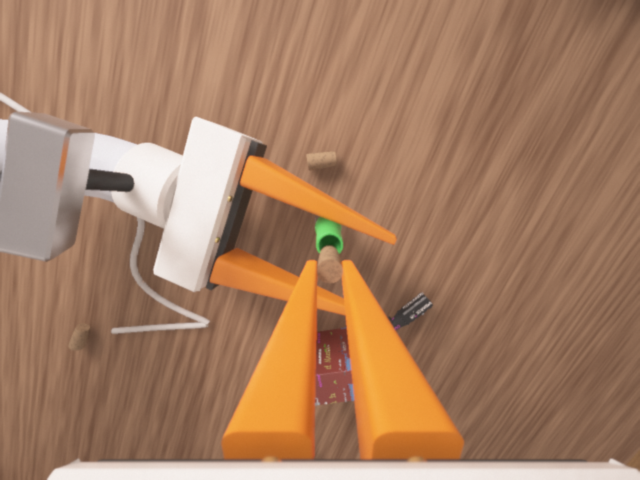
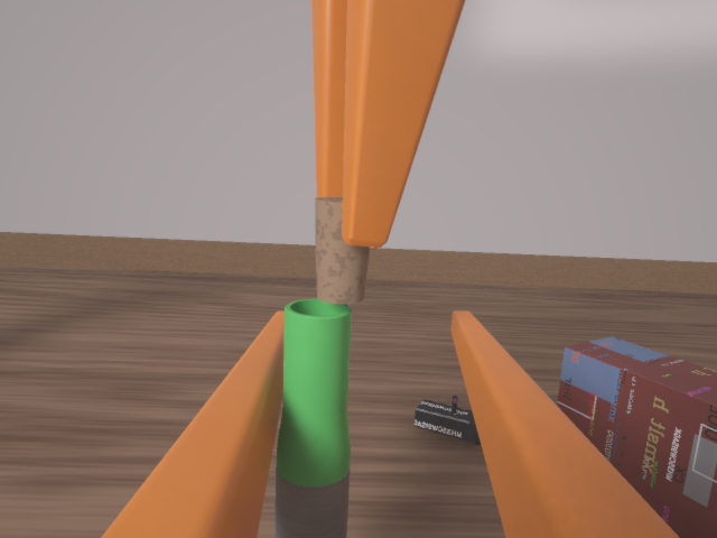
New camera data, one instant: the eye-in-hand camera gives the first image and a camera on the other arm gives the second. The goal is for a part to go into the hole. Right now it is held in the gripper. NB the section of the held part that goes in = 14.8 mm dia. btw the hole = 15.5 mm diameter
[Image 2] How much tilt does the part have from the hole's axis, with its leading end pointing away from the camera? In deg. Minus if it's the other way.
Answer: 0.8

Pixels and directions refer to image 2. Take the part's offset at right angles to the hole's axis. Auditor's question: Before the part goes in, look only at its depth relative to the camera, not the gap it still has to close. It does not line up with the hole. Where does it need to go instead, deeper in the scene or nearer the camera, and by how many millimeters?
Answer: Nearer the camera, 1.6 mm

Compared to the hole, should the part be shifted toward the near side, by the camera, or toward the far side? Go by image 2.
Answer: Toward the near side, 1.6 mm.

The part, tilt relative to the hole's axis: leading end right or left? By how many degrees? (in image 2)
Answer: left, 0.3°

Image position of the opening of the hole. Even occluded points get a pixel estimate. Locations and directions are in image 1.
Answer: [329, 245]

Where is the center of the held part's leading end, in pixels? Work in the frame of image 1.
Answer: [329, 255]

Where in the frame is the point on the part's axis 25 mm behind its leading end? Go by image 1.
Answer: [329, 270]

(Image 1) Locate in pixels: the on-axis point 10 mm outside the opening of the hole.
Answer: [330, 250]

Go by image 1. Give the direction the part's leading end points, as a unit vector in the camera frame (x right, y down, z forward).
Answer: [0.01, -0.30, 0.95]

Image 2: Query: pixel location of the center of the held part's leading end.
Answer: [340, 297]

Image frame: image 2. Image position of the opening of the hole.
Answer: [318, 307]

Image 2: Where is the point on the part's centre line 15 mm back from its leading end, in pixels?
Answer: [342, 244]

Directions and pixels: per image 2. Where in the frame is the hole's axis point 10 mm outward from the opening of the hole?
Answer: [319, 271]

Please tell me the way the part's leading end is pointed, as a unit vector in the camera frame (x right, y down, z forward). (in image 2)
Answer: [-0.05, 0.97, 0.22]

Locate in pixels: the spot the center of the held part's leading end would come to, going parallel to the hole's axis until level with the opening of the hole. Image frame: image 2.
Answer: [339, 306]

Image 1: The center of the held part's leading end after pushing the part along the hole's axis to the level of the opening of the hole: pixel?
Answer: [329, 253]
